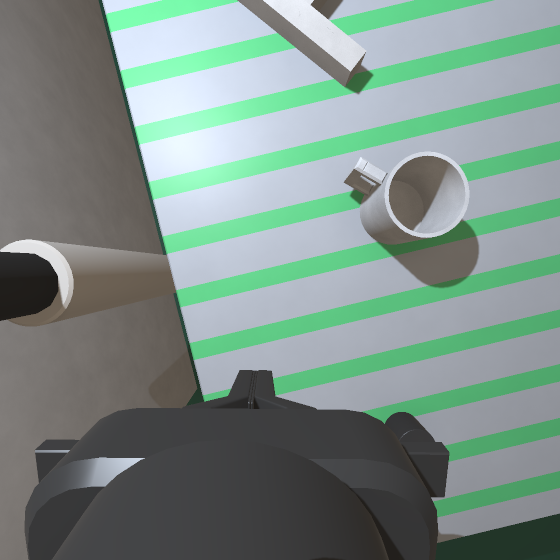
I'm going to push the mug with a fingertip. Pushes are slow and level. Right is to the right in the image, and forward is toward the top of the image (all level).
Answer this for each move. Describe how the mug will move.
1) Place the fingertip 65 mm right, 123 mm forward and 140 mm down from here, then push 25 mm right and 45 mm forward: It slides, and turns clockwise by about 30° (seen from above).
